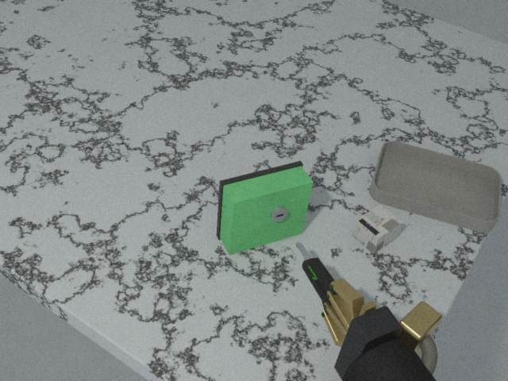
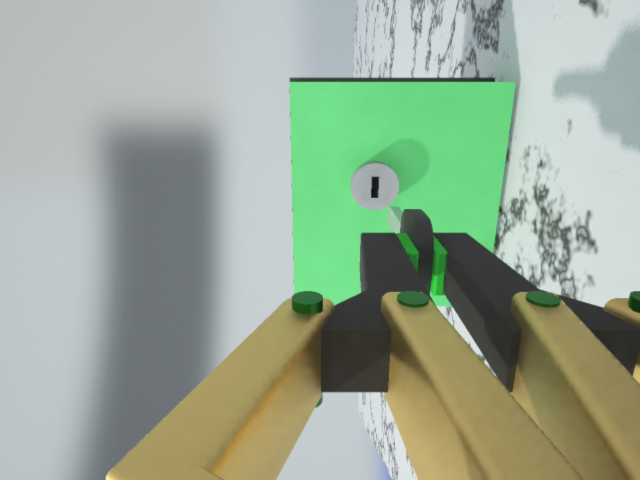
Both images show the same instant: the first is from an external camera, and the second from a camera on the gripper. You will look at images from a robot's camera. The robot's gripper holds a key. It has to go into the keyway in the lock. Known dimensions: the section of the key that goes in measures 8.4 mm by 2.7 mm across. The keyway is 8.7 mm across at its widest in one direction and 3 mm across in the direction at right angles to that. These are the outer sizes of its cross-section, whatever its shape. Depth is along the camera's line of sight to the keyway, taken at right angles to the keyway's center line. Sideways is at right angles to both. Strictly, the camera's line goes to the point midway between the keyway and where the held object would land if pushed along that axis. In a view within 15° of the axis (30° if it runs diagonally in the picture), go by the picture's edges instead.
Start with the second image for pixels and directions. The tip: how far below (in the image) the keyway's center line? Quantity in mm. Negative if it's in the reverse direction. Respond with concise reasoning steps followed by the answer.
Tip at x=391, y=217, keyway at x=375, y=187
Gap along the axis ≈ 42.7 mm
Pushed straight in, it lands at x=376, y=187
Its miss has a component of 0.5 px toward the bottom of the picture
Scale that way ≈ 2.45 px/mm
Offset = 0.5 / 2.45 = 0.2 mm
=> 0.2
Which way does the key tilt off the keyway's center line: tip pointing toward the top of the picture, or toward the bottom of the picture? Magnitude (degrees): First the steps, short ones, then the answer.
Tip at x=391, y=217
30 mm back along its center line: x=410, y=247
If it were straight, that would be at x=409, y=250
The difference has a component of 3.0 px toward the top of the picture
At about 3.78 px/mm, that's 3.0 / 3.78 = 0.8 mm
Its rear end leans asin(0.8 / 30) = 2° that way, so its tip points toward the bottom of the picture
=> Down, 2°
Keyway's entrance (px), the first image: x=279, y=215
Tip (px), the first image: x=296, y=243
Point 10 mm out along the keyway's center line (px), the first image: x=283, y=221
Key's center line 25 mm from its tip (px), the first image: x=308, y=260
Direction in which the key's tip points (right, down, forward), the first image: [-0.43, -0.66, 0.61]
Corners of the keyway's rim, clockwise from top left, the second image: x=371, y=176, x=379, y=176, x=378, y=197, x=370, y=197
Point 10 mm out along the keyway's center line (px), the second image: x=377, y=192
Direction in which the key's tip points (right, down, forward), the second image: [0.00, -0.30, 0.95]
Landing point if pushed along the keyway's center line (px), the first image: x=279, y=215
